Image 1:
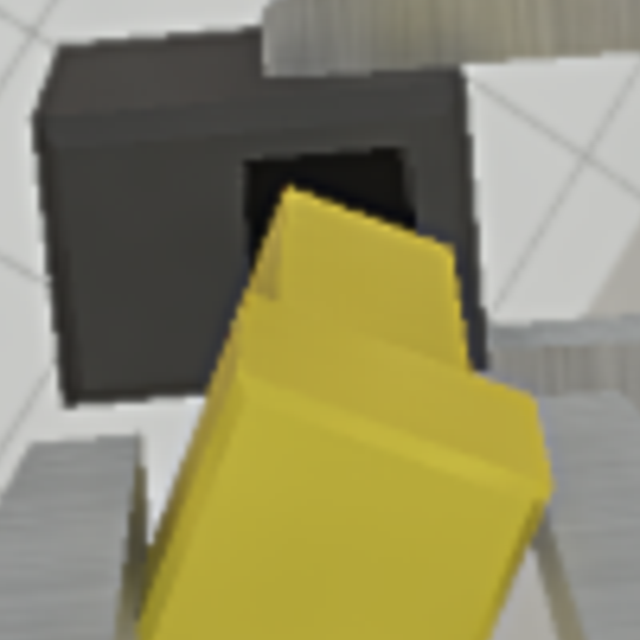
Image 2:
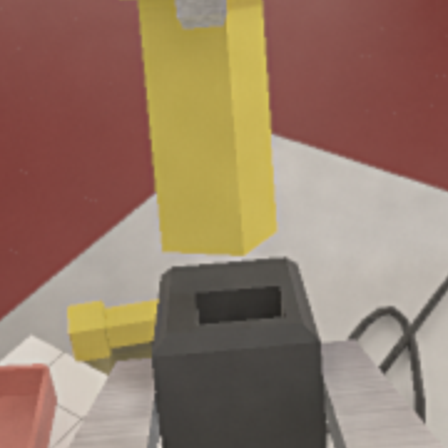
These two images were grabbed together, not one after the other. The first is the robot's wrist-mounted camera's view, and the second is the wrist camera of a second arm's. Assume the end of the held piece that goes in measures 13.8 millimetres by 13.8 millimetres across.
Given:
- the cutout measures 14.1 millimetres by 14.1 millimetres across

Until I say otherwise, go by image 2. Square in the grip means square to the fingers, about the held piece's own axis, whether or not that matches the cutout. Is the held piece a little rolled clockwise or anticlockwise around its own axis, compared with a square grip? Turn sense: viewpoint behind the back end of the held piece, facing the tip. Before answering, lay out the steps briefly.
Across its tip, its midline runs from [182, 240] to [261, 243]
Square in the fingers, that would run from [177, 245] to [264, 238]
So it's rolled about 26° clockwise
Answer: clockwise
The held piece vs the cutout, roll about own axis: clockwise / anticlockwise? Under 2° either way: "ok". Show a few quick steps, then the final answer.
Across its tip, its midline runs from [182, 240] to [261, 243]
Matched to the cutout, that would run from [177, 245] to [264, 238]
So it's rolled about 25° clockwise
Answer: clockwise
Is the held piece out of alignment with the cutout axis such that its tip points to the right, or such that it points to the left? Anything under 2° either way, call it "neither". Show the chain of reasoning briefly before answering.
Tip at [221, 241]
30 mm back along its center line: [205, 50]
If it were straight, that would be at [204, 51]
The difference has a component of 1.4 px to the right
At about 6.65 px/mm, that's 1.4 / 6.65 = 0.2 mm
Its back end leans asin(0.2 / 30) = 0° that way
Answer: neither
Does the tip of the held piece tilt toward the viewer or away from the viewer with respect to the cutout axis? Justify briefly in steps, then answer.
If it were straight, the held piece would be seen about 73° from end-on
It's seen about 75° from end-on
Its back end leans 75 - 73 = 2° away from the viewer, so its tip points toward the viewer
Answer: toward
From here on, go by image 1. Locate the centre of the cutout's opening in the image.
[331, 235]
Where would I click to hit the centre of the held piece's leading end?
[337, 297]
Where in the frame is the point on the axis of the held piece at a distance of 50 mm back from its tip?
[336, 544]
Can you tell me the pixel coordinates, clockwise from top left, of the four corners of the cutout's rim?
[239, 160], [409, 145], [422, 308], [254, 323]
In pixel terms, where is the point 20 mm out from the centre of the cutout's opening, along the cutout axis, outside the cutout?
[339, 308]
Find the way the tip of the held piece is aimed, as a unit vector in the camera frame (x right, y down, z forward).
[0.01, -0.18, 0.98]
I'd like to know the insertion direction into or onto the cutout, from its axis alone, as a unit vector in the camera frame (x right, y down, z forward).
[-0.03, -0.18, 0.98]
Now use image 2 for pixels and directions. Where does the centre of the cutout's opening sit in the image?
[239, 304]
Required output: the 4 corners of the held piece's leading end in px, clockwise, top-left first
[161, 252], [200, 228], [277, 231], [243, 256]
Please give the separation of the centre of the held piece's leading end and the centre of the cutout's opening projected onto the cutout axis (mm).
10.8 mm
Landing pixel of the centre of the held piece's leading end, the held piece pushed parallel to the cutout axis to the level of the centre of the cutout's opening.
[226, 305]
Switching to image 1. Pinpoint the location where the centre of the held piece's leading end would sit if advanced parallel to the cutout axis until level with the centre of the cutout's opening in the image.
[333, 258]
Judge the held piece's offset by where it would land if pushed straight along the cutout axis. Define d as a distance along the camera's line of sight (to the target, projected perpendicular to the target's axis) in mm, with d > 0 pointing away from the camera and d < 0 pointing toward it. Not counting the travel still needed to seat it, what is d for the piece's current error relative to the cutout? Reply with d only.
2.0
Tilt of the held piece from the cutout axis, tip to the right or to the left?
right
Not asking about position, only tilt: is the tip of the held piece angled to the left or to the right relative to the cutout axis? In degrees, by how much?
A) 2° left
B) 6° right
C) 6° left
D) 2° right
D
